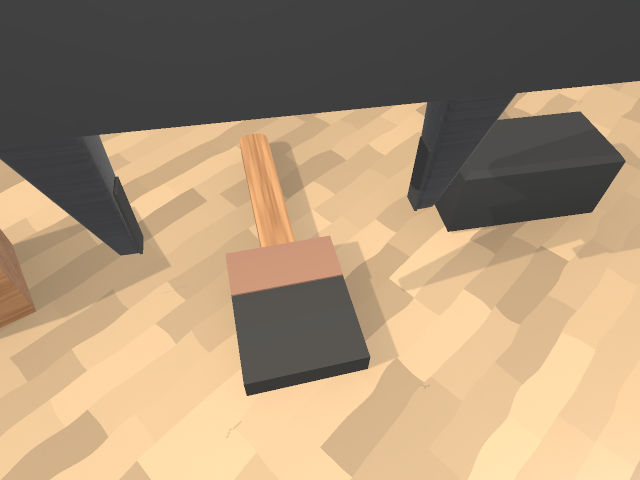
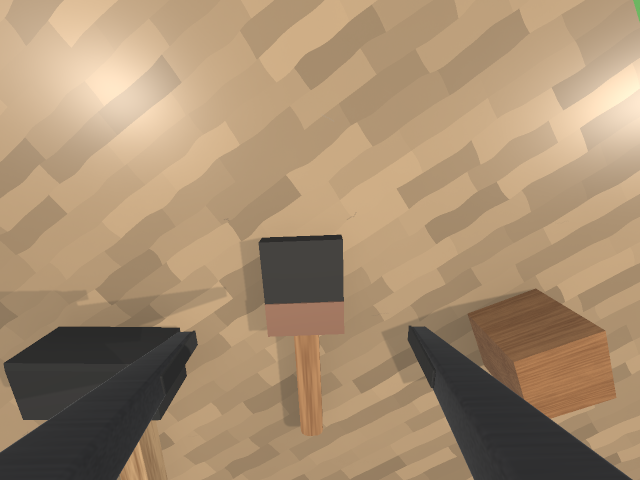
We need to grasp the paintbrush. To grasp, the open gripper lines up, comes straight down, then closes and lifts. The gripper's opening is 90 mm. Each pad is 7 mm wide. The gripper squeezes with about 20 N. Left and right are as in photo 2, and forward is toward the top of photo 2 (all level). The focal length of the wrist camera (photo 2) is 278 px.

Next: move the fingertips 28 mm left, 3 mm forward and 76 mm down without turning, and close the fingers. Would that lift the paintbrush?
No.

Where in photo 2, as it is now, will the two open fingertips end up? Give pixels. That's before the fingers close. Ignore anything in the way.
(201, 264) and (333, 261)

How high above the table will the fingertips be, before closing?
8 mm

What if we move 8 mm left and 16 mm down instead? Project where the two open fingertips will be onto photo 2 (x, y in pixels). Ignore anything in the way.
(194, 316) and (381, 312)

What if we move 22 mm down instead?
(214, 310) and (394, 306)

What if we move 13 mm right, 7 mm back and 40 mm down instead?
(250, 304) and (408, 301)
